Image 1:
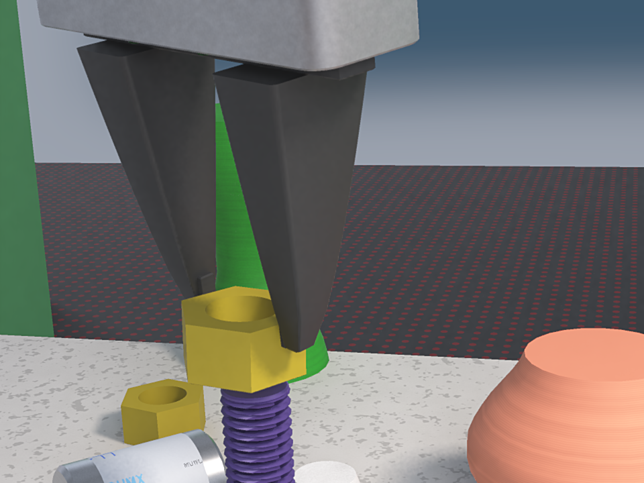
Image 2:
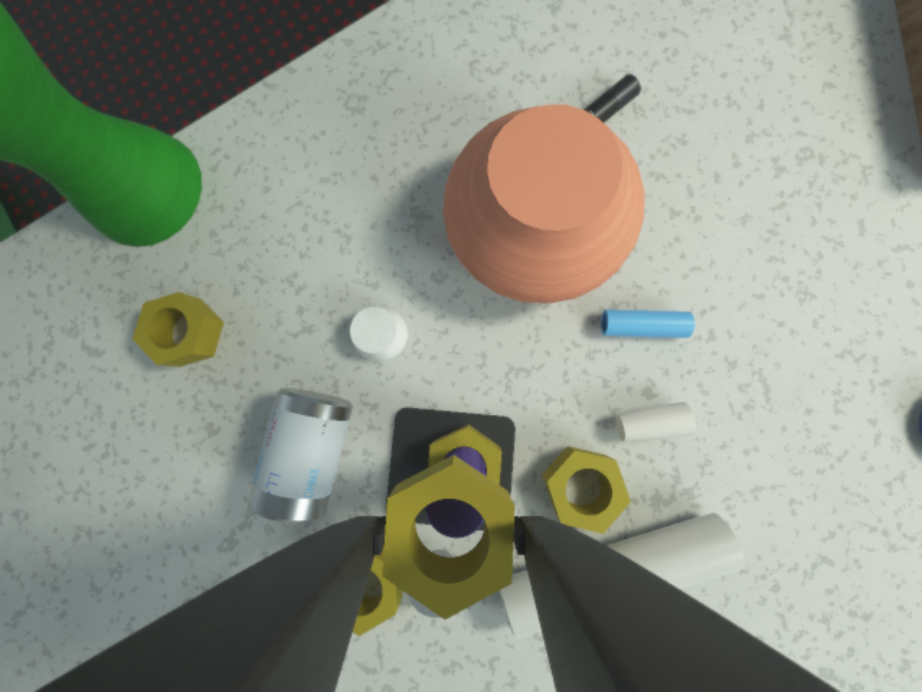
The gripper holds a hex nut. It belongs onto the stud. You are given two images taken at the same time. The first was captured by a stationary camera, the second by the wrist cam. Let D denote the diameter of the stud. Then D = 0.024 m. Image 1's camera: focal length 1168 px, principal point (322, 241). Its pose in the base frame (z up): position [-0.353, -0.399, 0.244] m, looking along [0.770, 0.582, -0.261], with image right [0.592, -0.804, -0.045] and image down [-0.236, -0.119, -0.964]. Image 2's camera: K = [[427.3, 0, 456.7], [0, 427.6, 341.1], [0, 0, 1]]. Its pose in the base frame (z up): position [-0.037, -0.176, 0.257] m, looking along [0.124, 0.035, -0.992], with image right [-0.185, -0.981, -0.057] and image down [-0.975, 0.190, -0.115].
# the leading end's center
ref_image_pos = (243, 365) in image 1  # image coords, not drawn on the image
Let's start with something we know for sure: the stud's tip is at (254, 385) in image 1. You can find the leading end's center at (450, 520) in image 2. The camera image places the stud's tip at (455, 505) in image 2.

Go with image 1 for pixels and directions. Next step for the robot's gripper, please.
Swing the hex nut's back end 2° left and 2° away from the camera, pivoting on its leading end. Move the hex nut 3 mm right and 1 mm away from the camera. Then slide it straight on.
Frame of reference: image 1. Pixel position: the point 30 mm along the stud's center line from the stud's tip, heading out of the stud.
(249, 300)
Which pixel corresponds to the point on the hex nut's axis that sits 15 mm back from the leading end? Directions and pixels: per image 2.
(449, 534)
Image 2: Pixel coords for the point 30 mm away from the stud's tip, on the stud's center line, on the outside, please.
(449, 532)
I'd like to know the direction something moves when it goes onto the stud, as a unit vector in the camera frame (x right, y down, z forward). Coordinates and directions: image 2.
[0.06, 0.11, 0.99]
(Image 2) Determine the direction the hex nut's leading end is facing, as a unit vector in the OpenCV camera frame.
[0.00, 0.12, 0.99]
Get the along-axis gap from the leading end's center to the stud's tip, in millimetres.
8
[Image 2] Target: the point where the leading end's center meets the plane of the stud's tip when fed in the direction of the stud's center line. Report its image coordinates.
(451, 514)
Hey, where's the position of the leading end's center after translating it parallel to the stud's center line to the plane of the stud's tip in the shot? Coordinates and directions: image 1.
(245, 387)
